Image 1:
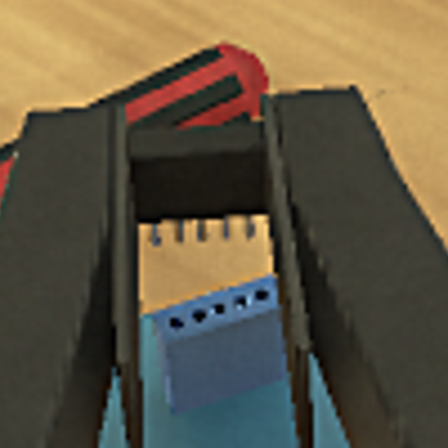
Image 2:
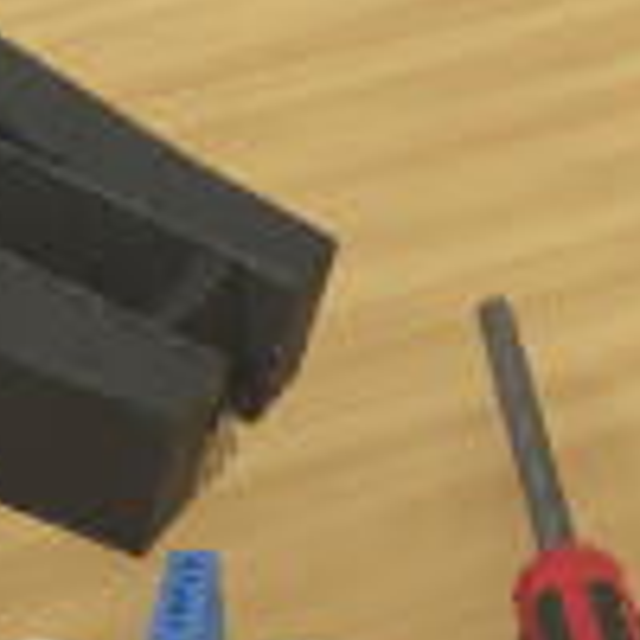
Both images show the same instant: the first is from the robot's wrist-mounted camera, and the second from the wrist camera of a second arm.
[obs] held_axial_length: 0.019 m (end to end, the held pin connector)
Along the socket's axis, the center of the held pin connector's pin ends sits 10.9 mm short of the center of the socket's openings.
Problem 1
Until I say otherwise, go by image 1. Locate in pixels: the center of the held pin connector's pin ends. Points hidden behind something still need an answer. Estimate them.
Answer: (202, 238)

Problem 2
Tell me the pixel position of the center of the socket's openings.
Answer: (219, 308)

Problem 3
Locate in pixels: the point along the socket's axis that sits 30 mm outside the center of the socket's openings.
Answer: (209, 159)

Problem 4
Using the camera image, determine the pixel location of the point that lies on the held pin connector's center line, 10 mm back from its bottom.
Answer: (199, 187)

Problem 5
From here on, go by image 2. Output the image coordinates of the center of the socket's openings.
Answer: (183, 593)

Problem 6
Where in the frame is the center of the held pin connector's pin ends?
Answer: (208, 484)

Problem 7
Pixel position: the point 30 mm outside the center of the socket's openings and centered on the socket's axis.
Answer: (154, 287)

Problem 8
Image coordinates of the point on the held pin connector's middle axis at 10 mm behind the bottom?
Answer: (199, 382)

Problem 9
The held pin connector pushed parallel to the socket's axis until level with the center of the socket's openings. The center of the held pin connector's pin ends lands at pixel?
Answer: (218, 590)

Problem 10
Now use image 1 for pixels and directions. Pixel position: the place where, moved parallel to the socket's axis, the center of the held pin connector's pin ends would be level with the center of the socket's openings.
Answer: (206, 288)

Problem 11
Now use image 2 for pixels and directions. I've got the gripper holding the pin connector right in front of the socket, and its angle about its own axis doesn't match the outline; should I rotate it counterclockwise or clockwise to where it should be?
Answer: Rotate it 16° counterclockwise.

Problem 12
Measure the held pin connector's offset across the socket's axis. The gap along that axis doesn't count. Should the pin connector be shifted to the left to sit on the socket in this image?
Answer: Yes

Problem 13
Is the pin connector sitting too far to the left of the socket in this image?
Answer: No
